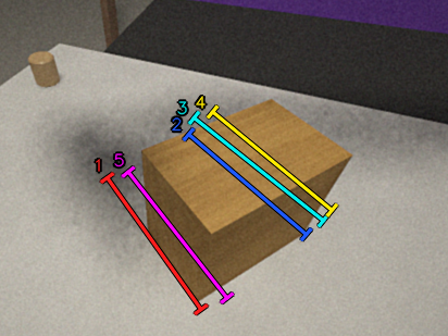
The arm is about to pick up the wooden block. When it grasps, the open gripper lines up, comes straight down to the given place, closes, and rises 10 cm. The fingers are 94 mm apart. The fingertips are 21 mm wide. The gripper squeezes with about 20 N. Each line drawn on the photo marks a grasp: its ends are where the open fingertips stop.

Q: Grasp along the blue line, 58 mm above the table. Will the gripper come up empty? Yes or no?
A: No
